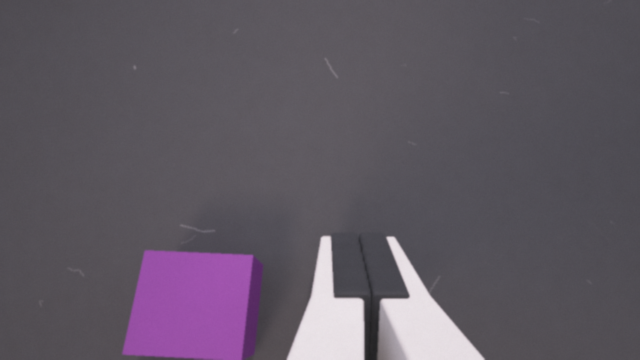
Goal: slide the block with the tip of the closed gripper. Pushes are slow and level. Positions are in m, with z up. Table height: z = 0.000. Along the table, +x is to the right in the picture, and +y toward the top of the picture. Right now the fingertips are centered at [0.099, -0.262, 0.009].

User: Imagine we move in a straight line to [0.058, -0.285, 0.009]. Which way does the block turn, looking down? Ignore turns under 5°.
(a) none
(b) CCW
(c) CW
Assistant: c
